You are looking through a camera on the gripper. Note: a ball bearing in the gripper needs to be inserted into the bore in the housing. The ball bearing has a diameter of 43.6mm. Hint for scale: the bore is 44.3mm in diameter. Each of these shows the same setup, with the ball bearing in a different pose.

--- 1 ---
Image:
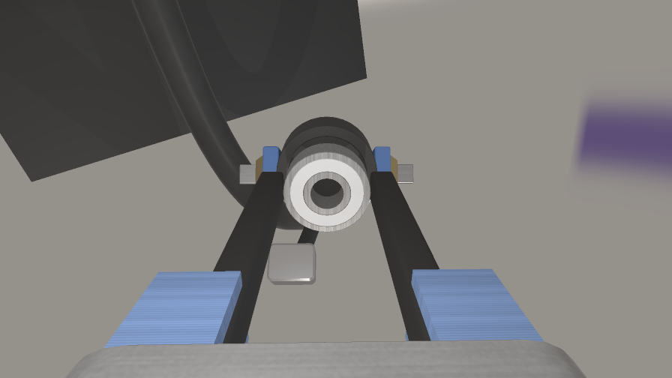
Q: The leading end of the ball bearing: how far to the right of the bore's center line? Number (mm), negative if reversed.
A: 0.0

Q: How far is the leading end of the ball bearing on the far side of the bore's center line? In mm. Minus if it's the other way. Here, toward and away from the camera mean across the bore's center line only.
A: 0.0

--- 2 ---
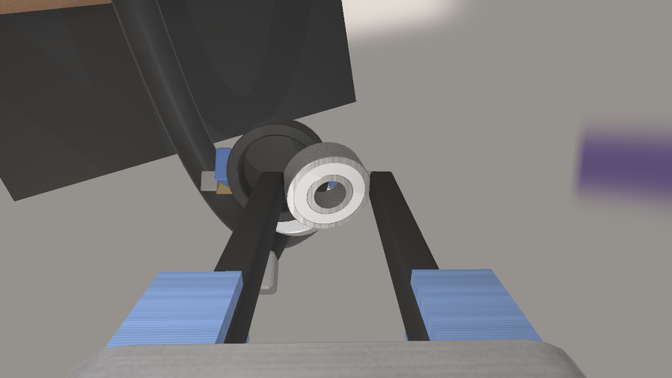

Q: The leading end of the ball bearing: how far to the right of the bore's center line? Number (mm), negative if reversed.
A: +24.5

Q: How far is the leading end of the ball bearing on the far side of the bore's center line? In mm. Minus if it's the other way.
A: -7.0

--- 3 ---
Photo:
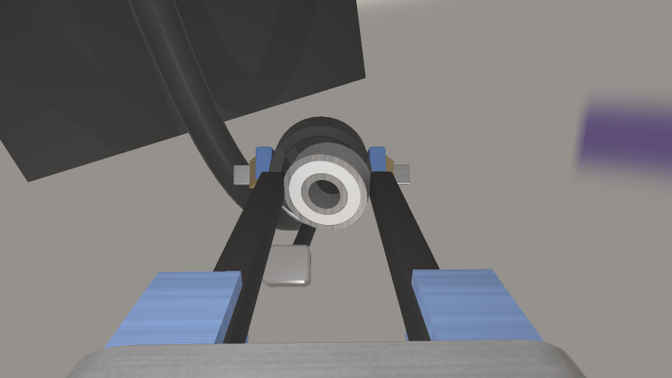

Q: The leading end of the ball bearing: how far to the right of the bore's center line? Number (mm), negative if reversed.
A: +5.5

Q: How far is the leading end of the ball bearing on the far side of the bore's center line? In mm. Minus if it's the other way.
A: -0.4

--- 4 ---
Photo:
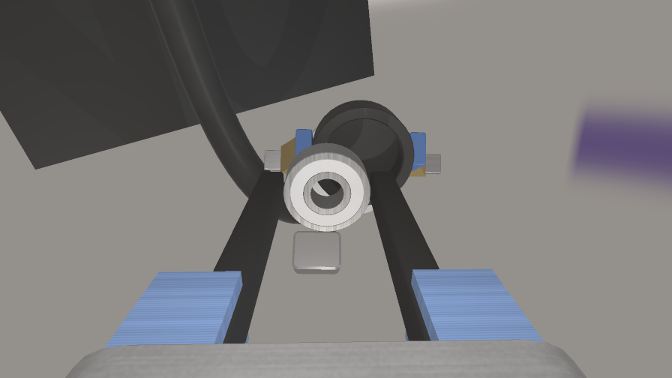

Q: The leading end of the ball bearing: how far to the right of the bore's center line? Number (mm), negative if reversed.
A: -21.2

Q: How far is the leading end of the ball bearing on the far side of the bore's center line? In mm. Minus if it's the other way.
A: +6.8
